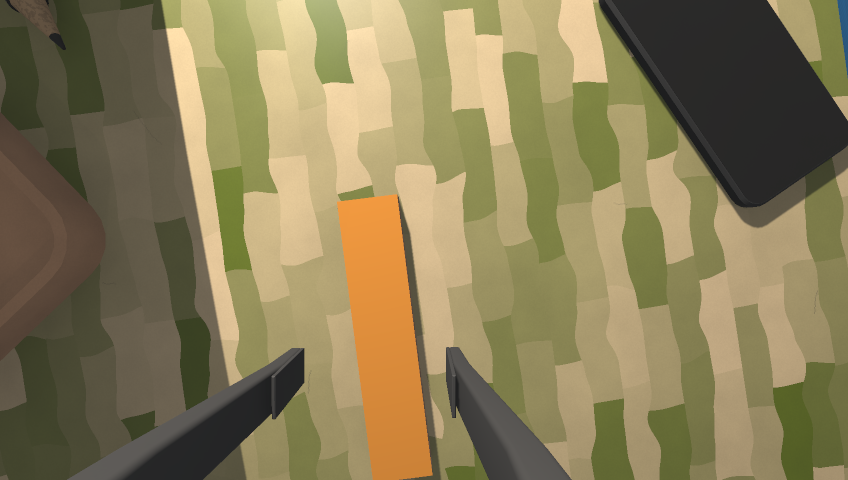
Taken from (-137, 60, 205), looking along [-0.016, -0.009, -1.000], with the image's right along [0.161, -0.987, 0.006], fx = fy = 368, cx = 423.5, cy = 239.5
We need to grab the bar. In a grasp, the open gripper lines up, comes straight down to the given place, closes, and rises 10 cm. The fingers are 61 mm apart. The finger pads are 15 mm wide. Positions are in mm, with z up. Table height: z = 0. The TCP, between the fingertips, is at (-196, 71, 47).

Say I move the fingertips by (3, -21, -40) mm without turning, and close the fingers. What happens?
A finger hits the bar on the way in.
